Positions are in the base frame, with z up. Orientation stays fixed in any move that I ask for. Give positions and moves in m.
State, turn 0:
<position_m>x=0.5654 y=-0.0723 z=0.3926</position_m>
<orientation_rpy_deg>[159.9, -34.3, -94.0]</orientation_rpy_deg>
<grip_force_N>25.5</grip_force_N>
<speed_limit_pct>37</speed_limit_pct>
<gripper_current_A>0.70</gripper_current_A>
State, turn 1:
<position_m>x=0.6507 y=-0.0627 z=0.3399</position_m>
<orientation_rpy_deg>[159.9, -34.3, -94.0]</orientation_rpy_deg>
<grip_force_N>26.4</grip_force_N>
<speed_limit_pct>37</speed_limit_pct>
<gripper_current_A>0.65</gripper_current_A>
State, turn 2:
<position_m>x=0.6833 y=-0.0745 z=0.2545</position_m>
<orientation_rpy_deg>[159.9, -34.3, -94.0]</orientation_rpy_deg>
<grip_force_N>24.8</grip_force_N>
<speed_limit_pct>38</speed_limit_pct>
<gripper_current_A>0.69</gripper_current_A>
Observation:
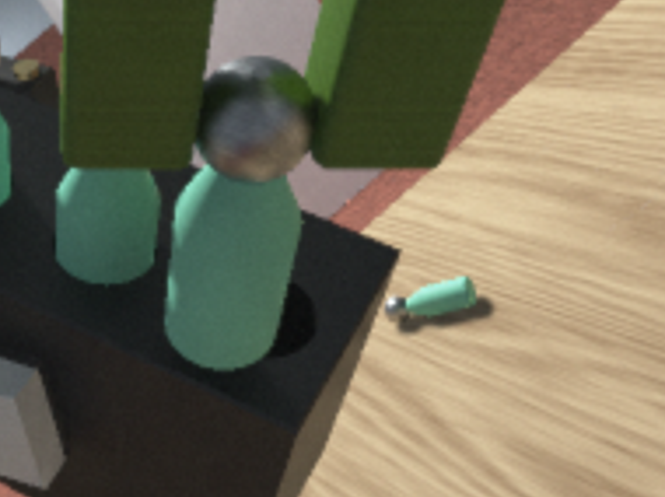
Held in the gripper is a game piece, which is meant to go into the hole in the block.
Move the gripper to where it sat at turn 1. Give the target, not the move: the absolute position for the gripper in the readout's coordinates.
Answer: x=0.6507 y=-0.0627 z=0.3399

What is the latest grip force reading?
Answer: 24.8 N
